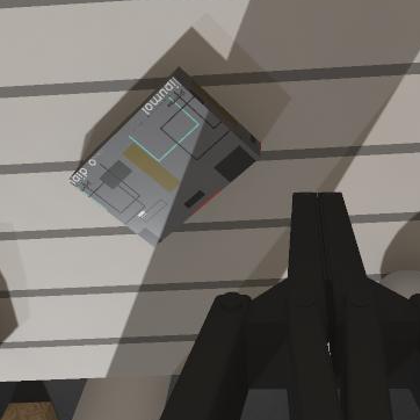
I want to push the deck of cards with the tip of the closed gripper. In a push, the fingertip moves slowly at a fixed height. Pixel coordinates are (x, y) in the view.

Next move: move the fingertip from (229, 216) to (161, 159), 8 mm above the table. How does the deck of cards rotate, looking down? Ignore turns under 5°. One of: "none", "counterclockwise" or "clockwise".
none
